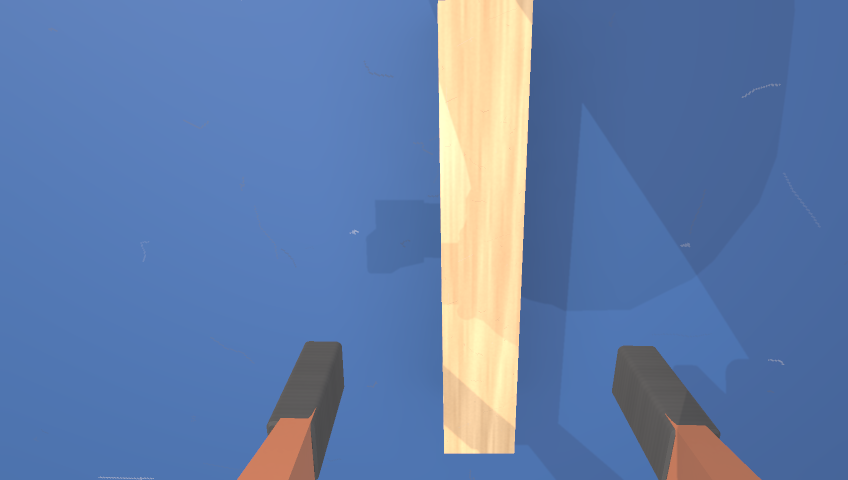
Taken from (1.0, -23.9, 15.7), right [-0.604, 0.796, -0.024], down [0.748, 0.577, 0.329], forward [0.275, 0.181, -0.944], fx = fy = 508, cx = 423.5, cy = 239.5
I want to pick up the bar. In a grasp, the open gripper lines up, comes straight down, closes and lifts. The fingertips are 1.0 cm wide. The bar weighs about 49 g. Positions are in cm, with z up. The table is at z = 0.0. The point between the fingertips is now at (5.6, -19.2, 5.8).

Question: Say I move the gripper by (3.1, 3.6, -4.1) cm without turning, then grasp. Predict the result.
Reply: It's held firmly, and lifts cleanly.

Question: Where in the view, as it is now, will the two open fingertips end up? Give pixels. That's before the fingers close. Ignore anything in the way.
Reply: (399, 416) and (584, 420)

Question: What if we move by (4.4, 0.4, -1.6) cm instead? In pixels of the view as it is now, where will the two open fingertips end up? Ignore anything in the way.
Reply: (277, 445) and (493, 449)

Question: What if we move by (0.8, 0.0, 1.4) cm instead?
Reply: (310, 430) and (611, 436)

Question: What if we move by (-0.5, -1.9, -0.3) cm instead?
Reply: (288, 295) and (562, 299)

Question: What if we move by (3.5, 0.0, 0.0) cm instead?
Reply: (263, 462) and (512, 467)

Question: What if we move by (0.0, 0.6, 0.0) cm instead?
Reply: (365, 379) and (633, 383)

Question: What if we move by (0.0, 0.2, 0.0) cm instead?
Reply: (352, 371) and (621, 375)
